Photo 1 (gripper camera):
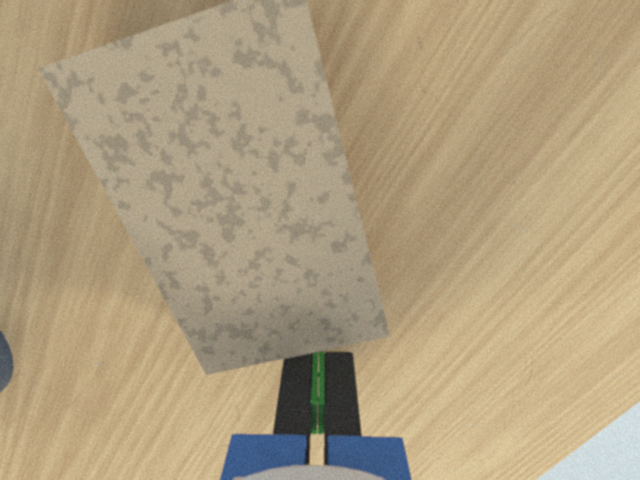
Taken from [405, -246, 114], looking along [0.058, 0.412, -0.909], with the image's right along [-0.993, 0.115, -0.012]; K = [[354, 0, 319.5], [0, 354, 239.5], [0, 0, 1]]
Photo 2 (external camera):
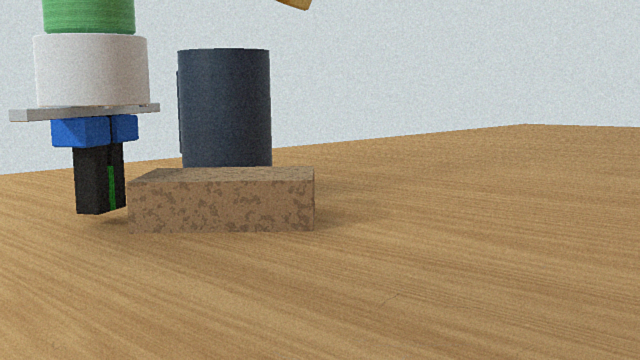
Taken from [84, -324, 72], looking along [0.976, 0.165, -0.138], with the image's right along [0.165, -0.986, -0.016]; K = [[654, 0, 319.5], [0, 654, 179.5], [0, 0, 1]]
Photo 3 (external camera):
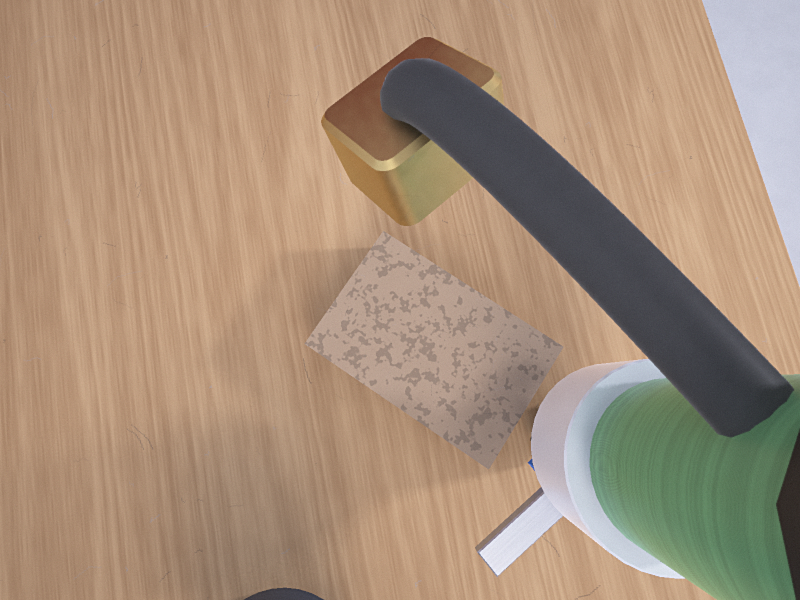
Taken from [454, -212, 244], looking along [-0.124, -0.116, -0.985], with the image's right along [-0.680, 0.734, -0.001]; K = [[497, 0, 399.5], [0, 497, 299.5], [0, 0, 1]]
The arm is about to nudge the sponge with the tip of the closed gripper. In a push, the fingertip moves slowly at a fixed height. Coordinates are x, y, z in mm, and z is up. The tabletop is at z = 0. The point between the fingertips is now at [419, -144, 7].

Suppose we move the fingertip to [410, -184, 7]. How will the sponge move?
It slides, and turns counterclockwise by about 10° (seen from above).

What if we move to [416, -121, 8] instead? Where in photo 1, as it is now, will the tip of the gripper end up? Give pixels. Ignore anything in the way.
[331, 406]

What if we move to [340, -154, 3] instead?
[521, 320]
